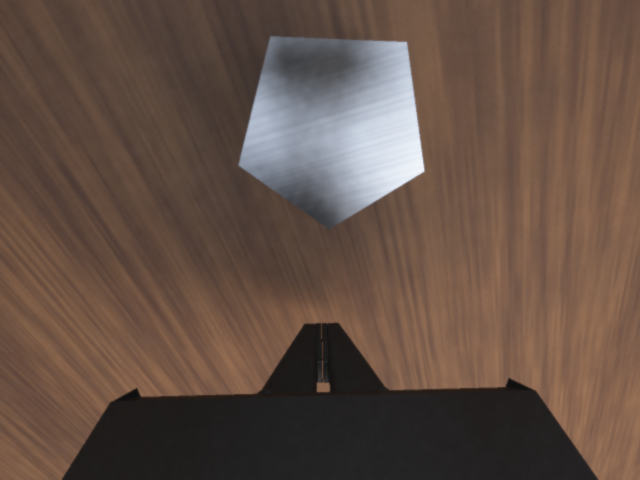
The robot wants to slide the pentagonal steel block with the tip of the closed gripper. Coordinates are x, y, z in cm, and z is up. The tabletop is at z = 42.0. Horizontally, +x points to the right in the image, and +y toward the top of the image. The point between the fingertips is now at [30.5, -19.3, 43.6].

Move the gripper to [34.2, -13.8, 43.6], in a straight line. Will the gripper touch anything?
No

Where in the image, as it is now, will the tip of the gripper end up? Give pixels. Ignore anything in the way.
[419, 222]

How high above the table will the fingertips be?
1.6 cm

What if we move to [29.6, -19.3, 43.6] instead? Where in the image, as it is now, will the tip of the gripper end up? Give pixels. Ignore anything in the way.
[301, 332]

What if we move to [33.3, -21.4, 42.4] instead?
[373, 346]

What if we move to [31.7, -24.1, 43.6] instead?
[343, 400]

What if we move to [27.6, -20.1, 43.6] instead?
[258, 346]

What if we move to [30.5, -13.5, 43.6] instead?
[322, 215]
